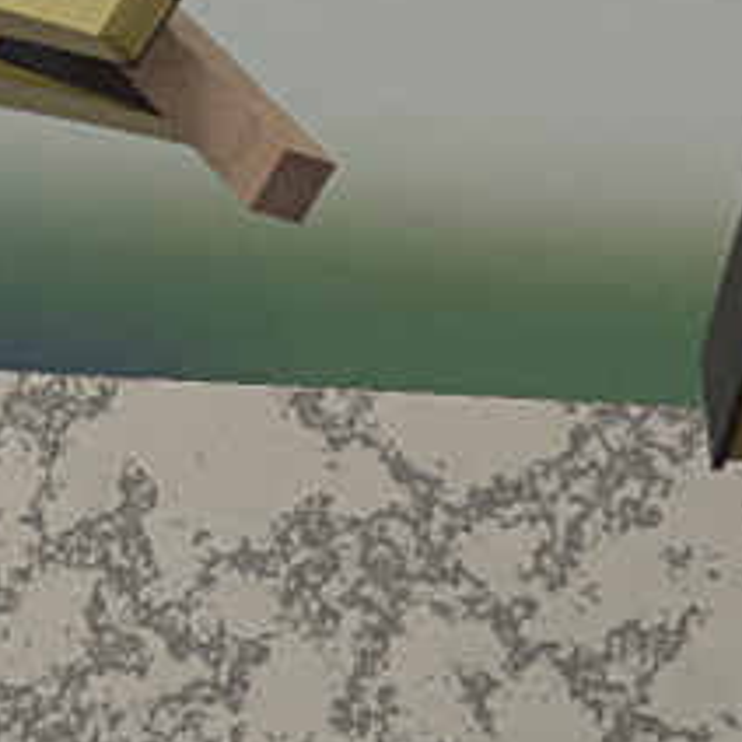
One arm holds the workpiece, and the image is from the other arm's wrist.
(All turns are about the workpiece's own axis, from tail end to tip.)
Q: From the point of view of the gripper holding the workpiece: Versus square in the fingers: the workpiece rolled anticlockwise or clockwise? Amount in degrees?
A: Clockwise, 23°
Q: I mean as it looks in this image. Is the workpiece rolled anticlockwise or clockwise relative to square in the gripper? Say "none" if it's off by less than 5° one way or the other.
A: Anticlockwise
